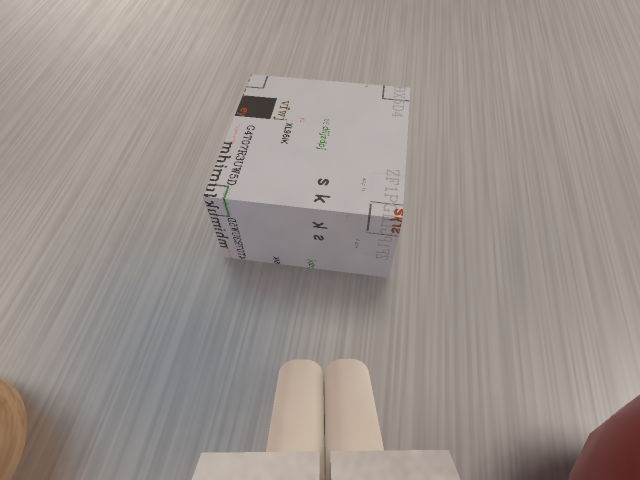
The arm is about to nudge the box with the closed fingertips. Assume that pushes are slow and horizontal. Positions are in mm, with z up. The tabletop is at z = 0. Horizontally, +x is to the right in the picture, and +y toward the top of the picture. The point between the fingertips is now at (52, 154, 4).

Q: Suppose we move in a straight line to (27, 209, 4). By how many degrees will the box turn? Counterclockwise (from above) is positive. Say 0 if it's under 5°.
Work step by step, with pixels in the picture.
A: The push goes from (323, 373) to (256, 228).
In the picture, it goes mostly up.
The center of mass is at (317, 172). Projected to the push's height, it's at (317, 195).
The push's line passes left of the center of mass.
Pushing up, left of the center of mass, turns it clockwise.
Answer: -17

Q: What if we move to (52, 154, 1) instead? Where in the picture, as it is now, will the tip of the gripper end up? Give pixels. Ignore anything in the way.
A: (323, 376)

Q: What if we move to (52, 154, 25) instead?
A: (323, 347)
